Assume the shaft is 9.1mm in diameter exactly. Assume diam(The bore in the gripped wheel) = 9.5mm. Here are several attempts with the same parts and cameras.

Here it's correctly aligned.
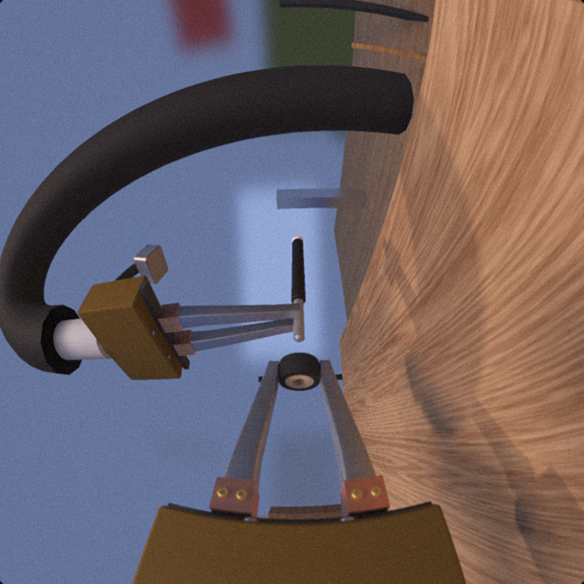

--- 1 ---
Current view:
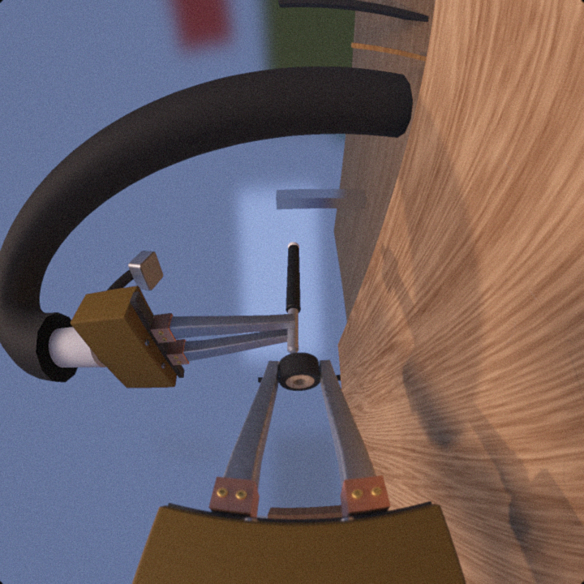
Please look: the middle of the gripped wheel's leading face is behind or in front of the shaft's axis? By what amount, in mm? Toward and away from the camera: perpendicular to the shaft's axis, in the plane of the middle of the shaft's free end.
3.0 mm in front
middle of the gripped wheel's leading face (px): [298, 362]
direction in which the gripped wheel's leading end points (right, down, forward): [-0.04, -0.67, 0.75]
